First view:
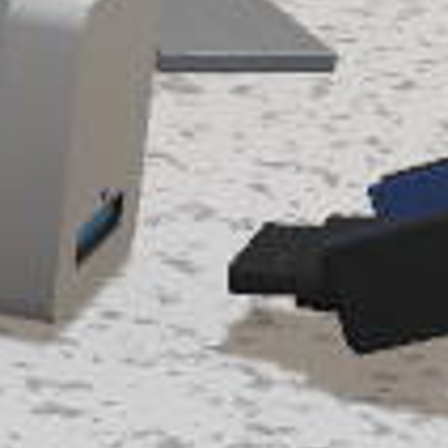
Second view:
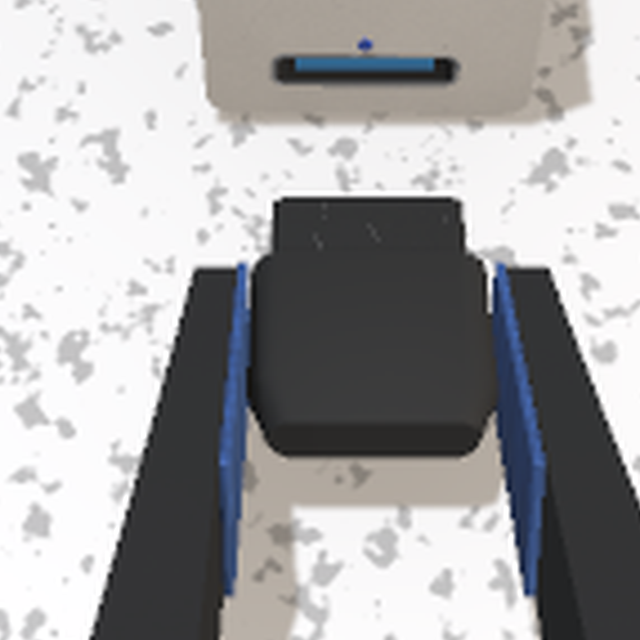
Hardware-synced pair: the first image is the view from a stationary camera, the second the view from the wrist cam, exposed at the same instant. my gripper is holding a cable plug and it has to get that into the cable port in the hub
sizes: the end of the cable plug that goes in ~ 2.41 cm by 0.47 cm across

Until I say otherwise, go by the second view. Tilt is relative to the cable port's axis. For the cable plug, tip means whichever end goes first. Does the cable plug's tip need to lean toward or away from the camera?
It needs to lean toward the camera.
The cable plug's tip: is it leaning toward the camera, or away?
away
